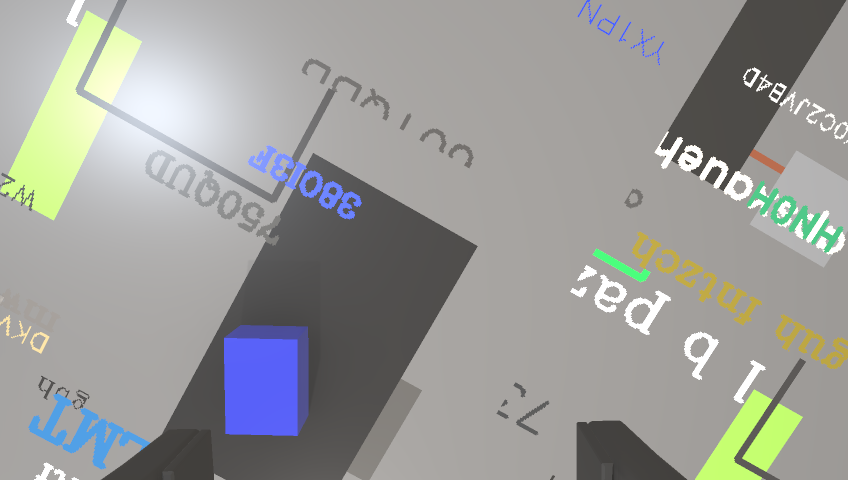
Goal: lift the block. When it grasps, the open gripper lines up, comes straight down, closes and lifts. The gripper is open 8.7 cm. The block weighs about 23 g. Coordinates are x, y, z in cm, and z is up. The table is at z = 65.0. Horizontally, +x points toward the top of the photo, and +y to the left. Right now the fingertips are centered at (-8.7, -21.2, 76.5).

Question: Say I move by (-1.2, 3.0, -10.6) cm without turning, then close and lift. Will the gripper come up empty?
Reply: Yes
